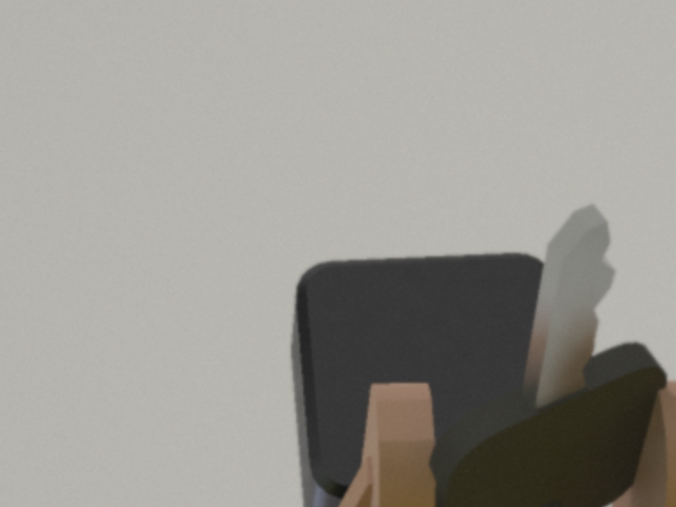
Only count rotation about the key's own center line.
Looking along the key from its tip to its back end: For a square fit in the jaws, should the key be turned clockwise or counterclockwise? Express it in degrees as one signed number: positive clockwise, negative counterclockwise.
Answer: 27
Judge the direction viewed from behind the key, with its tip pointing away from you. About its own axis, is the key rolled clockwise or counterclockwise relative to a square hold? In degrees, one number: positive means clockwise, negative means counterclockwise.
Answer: 27
